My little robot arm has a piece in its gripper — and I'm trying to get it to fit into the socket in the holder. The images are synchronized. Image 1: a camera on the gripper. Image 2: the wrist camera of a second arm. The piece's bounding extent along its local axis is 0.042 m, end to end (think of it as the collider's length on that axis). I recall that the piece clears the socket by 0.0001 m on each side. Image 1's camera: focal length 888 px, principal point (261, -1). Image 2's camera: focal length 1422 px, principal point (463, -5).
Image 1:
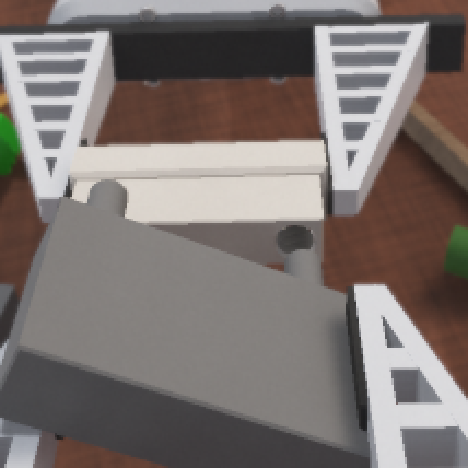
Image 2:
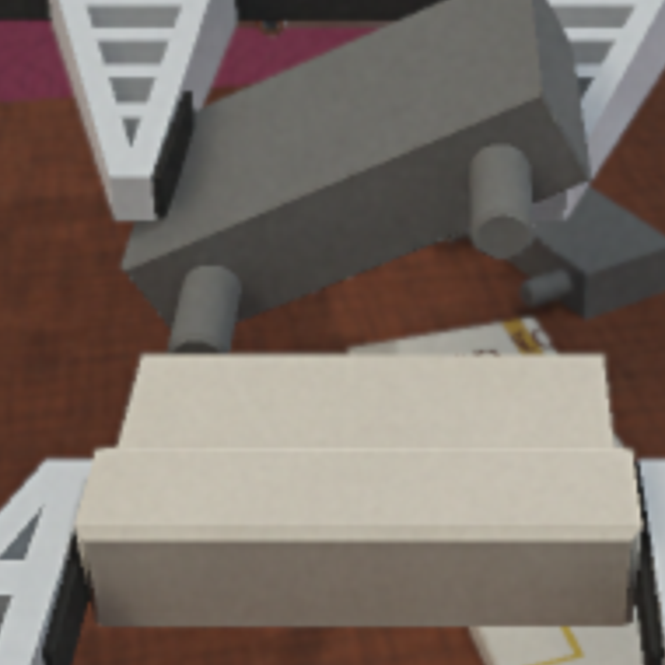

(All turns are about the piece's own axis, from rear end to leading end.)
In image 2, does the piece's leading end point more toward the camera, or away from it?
toward
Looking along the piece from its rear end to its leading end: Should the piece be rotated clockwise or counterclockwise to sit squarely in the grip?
counterclockwise
